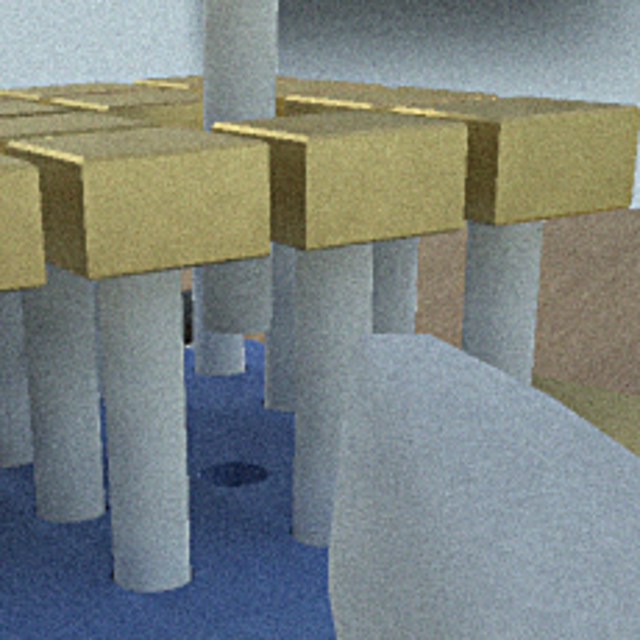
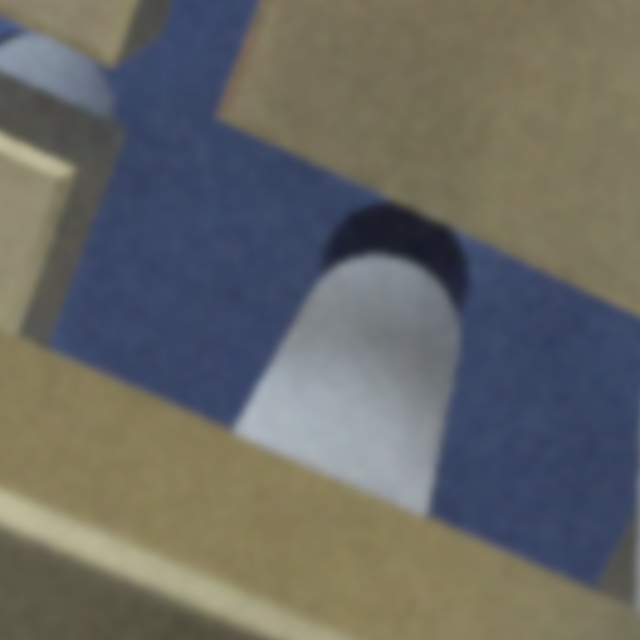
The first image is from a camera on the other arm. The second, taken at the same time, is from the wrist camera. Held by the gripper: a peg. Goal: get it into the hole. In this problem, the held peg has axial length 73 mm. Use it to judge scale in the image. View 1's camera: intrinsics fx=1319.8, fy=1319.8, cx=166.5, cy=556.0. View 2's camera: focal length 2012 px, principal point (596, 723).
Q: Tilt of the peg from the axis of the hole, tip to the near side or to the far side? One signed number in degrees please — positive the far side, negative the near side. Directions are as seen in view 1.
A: 1
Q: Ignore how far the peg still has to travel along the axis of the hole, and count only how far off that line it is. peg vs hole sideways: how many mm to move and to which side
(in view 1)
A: 0.8 mm, left
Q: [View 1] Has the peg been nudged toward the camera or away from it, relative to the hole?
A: Toward it
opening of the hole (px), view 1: (233, 474)
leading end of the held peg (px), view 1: (236, 325)
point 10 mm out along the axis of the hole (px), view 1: (232, 407)
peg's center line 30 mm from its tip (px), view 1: (239, 94)
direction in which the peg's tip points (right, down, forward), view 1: [0.01, 0.91, 0.42]
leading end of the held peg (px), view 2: (380, 336)
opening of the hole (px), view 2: (394, 277)
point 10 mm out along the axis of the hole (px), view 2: (383, 313)
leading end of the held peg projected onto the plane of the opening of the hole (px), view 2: (406, 254)
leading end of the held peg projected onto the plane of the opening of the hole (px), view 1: (238, 477)
